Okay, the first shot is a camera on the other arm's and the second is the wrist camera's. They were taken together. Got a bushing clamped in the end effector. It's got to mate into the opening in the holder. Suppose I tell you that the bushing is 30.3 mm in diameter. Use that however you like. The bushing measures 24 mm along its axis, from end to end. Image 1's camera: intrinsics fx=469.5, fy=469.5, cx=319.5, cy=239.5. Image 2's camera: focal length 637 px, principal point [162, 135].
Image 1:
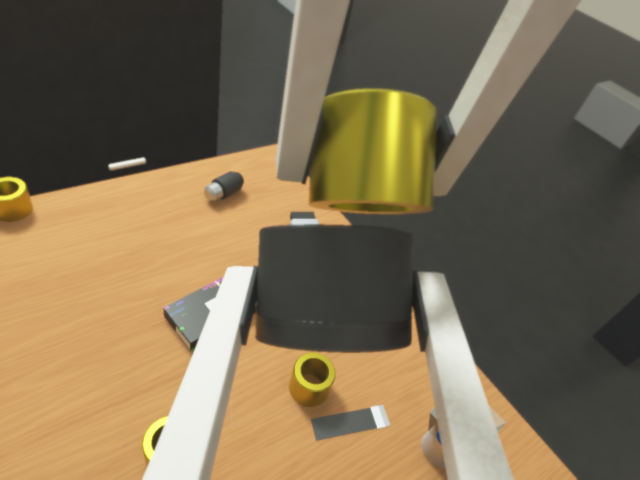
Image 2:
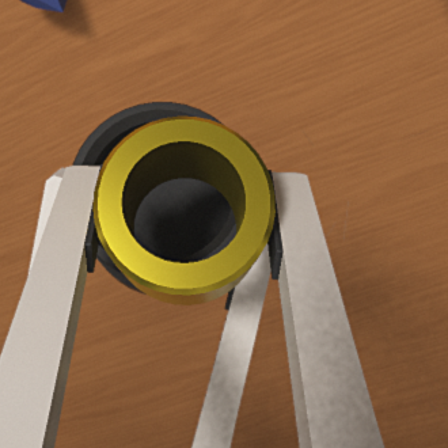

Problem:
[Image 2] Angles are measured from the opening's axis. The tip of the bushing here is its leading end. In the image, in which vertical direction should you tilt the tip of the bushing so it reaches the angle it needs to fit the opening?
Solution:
Down
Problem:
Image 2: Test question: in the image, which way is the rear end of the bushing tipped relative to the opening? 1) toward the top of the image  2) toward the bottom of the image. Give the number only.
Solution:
2
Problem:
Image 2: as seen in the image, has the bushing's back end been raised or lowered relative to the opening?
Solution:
it's been lowered.
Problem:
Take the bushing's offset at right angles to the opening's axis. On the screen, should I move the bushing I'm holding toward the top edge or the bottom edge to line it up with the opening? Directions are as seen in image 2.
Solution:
top
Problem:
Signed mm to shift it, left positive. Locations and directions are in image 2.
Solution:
5.4 mm
